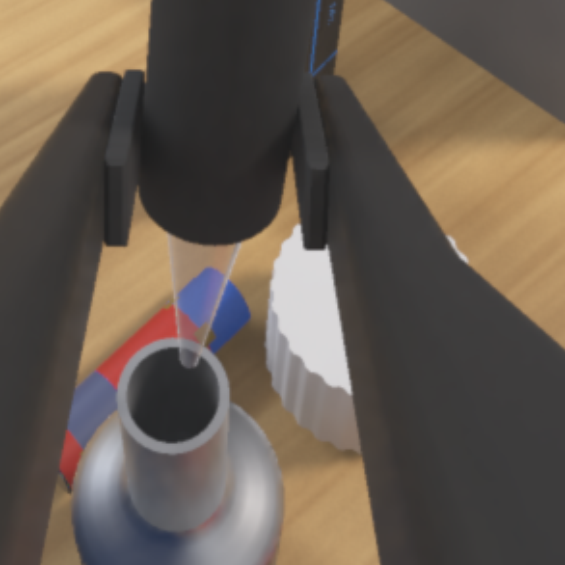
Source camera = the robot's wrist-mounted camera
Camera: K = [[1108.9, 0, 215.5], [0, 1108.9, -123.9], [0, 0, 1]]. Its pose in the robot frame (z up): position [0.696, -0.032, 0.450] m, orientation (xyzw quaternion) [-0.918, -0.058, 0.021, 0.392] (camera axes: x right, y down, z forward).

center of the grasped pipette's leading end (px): [189, 360]
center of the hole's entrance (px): [173, 393]
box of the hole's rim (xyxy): [126, 347, 220, 443]
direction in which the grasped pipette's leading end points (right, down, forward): [-0.09, 0.84, 0.53]
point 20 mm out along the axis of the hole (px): [170, 328]
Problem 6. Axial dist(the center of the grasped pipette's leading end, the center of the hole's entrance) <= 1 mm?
no
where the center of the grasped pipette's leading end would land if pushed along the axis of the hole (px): [189, 392]
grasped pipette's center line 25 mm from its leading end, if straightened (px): [187, 267]
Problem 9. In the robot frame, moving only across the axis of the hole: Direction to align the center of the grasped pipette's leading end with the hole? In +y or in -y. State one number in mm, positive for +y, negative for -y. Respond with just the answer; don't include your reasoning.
-0.5
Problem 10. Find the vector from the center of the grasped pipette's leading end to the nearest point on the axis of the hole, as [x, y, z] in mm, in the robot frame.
[-2.2, -0.5, 0.0]
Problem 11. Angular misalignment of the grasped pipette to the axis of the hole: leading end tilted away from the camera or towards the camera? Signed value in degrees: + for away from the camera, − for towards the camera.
-11.2
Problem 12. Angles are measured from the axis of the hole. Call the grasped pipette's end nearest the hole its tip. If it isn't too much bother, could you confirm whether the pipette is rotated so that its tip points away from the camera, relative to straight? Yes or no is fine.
No
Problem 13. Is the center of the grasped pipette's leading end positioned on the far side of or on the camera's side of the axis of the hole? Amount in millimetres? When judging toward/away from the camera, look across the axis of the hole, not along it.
0.1 mm to the far side
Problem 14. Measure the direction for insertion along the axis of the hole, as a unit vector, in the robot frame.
[0.00, 0.00, -1.00]
